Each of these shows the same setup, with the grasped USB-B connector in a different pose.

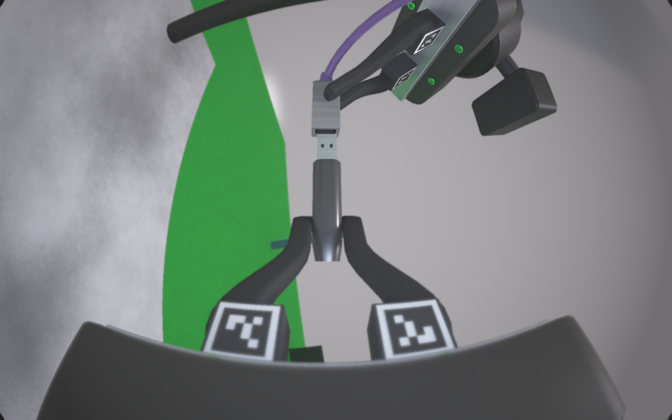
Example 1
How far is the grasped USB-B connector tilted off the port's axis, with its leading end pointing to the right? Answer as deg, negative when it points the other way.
-0.3
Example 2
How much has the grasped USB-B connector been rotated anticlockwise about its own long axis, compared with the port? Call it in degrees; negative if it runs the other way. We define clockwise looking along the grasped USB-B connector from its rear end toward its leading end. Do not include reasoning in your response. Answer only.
2.6
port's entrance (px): [325, 132]
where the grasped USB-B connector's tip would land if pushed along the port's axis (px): [326, 133]

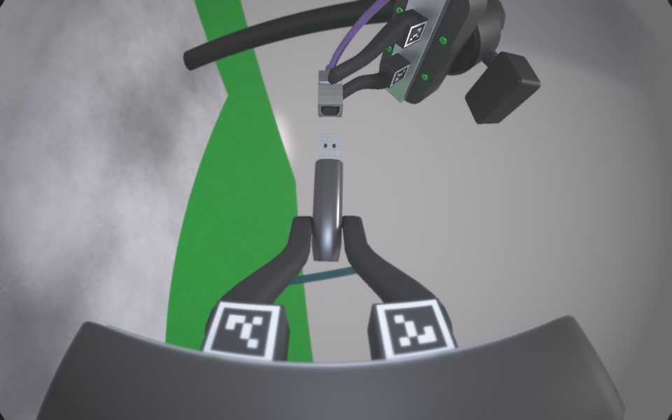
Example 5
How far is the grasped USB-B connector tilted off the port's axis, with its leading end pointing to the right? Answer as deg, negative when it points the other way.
2.2
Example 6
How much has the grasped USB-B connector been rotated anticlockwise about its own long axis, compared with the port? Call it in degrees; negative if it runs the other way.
0.0
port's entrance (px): [330, 110]
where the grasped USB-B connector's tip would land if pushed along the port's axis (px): [330, 104]

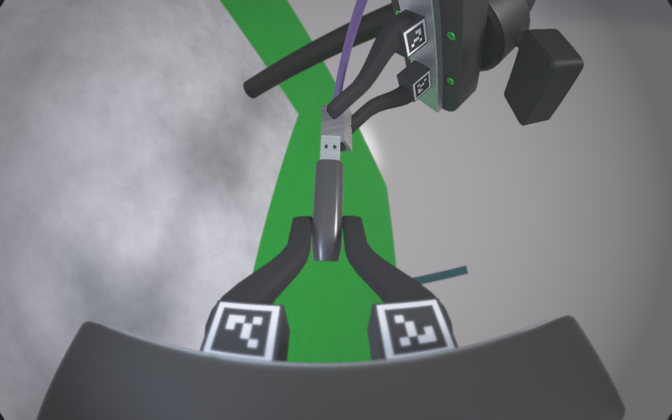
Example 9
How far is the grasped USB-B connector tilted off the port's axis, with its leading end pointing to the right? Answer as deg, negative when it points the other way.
1.3
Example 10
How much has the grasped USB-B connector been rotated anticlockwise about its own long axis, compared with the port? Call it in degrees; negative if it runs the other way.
-23.7
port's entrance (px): [336, 147]
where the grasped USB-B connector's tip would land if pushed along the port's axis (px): [330, 138]

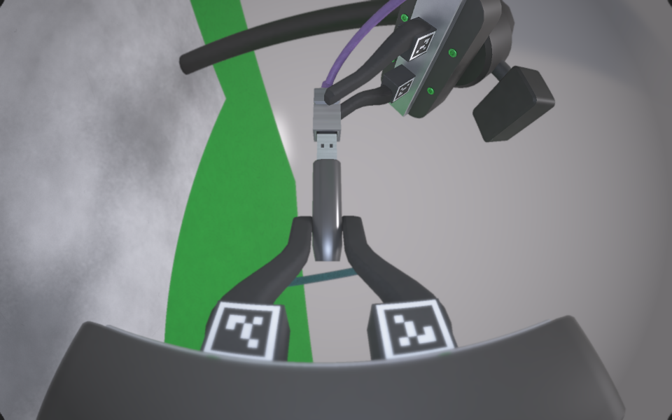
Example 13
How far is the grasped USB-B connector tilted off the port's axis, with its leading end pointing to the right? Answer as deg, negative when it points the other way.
0.0
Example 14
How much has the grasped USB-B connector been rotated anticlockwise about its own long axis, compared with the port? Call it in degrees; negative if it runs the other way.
0.0
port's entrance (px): [326, 135]
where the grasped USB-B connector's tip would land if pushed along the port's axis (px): [326, 135]

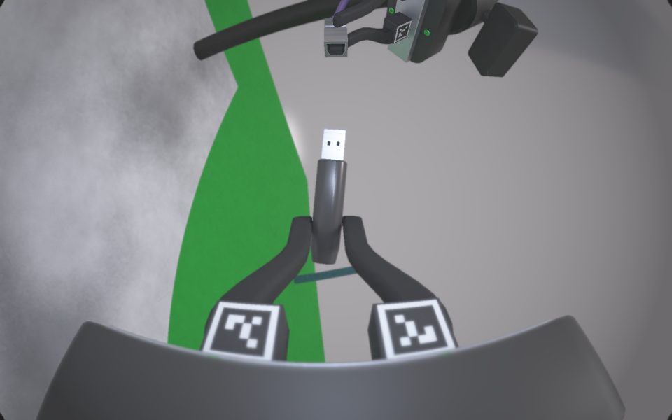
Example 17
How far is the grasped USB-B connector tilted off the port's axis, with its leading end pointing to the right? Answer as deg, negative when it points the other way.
6.1
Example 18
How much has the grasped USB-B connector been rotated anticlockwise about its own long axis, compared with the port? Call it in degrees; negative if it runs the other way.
2.6
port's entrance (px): [336, 49]
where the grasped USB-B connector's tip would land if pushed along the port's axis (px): [334, 47]

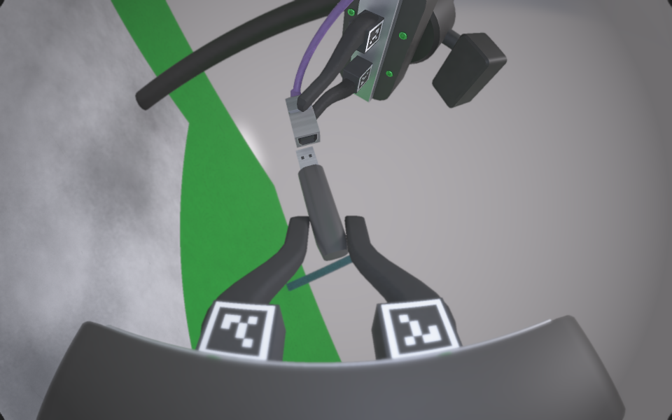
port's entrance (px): [307, 139]
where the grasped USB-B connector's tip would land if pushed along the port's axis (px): [302, 143]

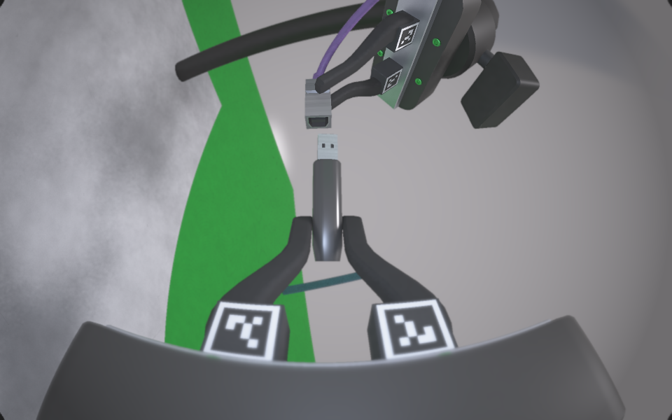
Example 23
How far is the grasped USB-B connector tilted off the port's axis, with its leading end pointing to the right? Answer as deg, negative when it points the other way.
1.8
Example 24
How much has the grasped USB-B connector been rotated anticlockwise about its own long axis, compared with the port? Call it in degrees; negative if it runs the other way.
-5.8
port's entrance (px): [318, 122]
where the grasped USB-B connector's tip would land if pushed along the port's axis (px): [326, 119]

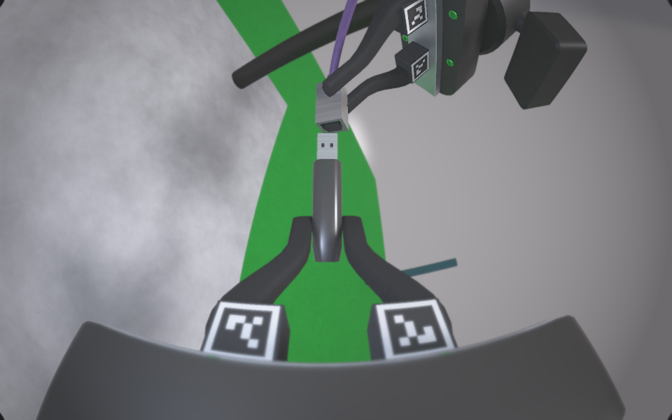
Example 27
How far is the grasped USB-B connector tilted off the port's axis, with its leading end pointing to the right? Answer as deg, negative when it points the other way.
0.4
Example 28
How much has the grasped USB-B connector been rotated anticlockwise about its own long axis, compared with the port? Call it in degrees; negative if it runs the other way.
-19.1
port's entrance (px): [332, 126]
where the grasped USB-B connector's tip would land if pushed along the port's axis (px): [327, 126]
